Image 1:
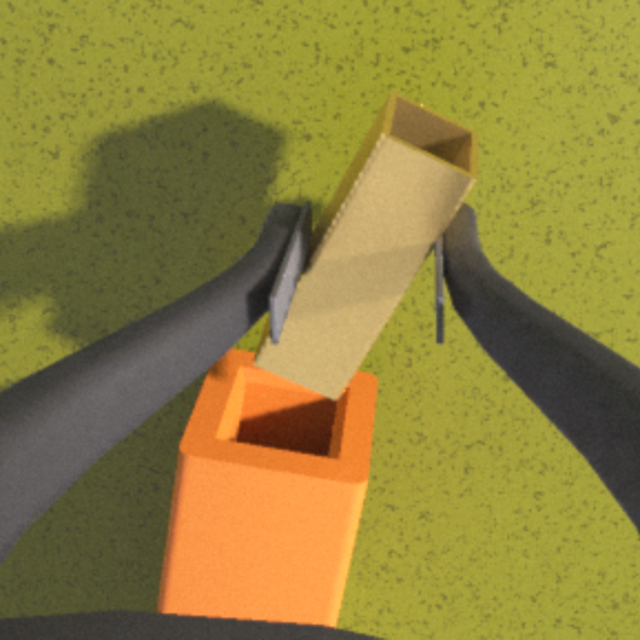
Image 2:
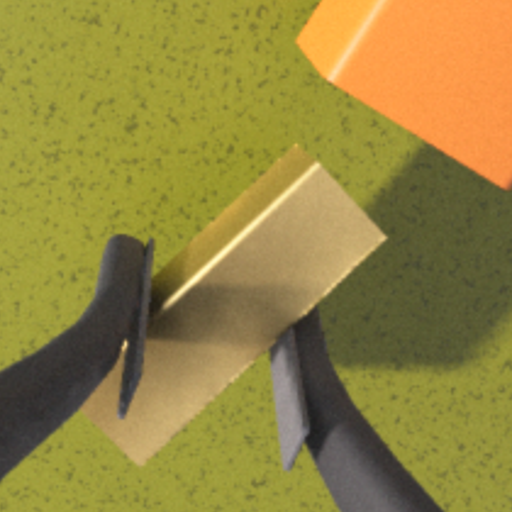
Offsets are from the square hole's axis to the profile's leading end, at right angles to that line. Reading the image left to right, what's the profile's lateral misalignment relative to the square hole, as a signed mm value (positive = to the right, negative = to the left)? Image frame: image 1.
+1.0 mm

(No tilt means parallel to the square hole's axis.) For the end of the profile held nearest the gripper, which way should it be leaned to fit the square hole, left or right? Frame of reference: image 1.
left

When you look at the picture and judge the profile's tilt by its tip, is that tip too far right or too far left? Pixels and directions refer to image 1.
The tip is too far left.

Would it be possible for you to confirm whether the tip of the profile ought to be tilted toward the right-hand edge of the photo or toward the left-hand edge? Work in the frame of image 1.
It ought to be tilted toward the right-hand edge.

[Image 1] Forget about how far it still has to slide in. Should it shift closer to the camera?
No

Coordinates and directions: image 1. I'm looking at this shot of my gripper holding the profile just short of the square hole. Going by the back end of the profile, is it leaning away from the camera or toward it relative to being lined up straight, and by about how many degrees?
Toward the camera, 8°

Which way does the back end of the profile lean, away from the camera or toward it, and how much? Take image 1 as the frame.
Toward the camera, 8 degrees.
